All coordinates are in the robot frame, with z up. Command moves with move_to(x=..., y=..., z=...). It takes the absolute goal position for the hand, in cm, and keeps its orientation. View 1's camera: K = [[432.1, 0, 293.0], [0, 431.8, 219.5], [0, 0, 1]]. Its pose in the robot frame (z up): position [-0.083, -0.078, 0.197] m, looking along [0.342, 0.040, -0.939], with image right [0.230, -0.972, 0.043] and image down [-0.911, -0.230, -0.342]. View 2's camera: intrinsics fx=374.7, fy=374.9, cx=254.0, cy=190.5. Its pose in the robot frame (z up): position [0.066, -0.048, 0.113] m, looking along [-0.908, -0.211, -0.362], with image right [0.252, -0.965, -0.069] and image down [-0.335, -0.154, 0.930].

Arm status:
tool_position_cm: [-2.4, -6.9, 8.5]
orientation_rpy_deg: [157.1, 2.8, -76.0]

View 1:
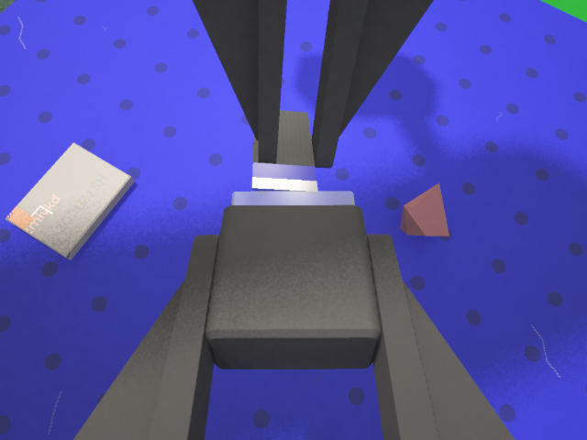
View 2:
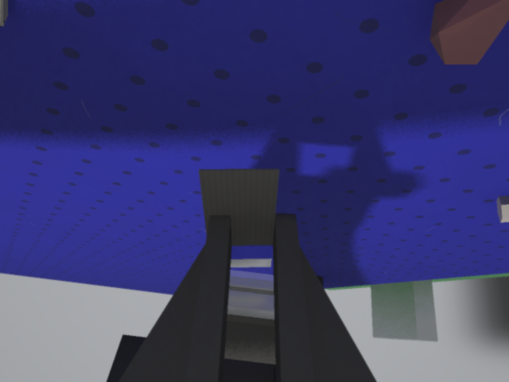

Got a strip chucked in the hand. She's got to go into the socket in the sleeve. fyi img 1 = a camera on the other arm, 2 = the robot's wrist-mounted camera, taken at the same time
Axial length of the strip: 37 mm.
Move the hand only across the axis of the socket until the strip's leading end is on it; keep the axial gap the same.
move_to(x=-2.3, y=-7.1, z=8.7)
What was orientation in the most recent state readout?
[157.1, 2.8, -76.0]
